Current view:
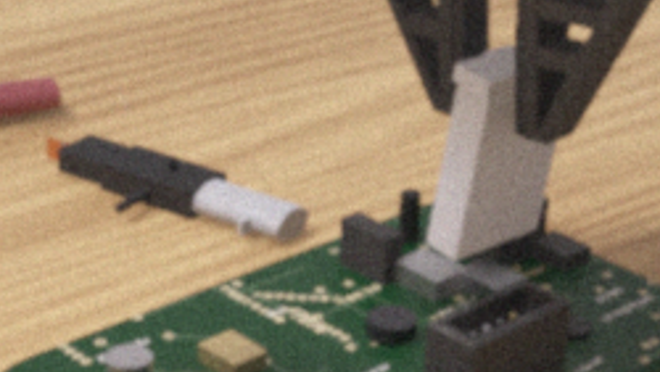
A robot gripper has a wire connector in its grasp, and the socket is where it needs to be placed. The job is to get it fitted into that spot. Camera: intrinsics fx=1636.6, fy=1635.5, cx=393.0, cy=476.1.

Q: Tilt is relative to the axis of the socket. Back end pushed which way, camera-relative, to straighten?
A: Away from the camera.
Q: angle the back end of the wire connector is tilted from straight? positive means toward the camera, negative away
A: +3.5°
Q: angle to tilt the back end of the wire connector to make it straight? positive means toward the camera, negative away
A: -3.5°
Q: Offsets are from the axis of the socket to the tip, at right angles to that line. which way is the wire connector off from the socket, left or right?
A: left
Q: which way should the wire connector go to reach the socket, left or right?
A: right
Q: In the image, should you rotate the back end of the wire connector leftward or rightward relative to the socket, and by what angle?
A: Leftward, 6.5°
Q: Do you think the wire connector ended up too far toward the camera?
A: No
